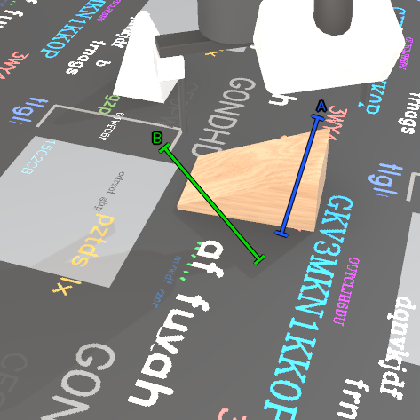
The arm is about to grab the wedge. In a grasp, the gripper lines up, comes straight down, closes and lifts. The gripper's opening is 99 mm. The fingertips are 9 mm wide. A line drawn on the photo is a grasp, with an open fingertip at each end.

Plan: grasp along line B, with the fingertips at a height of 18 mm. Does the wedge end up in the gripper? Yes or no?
No
